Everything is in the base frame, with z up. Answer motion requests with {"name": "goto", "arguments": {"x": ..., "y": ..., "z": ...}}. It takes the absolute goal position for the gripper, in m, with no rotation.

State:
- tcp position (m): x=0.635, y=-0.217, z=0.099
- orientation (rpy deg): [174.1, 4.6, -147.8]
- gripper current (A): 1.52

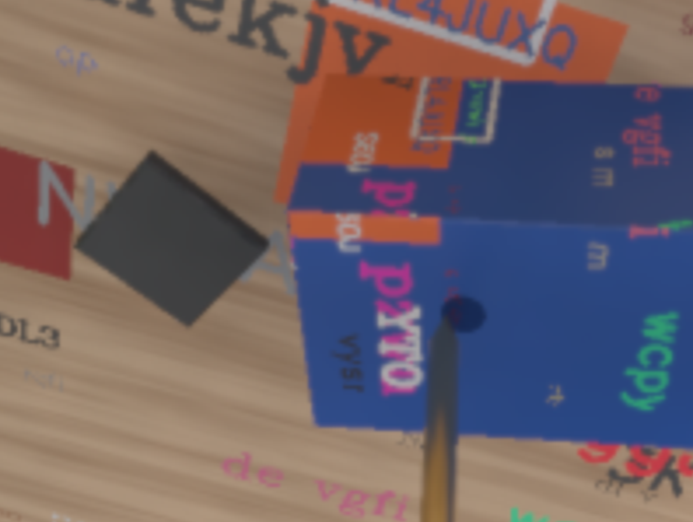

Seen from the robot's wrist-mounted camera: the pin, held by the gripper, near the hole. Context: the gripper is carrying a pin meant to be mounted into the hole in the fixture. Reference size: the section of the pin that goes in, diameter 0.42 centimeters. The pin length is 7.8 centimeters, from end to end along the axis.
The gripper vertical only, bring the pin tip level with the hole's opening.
{"name": "goto", "arguments": {"x": 0.635, "y": -0.217, "z": 0.098}}
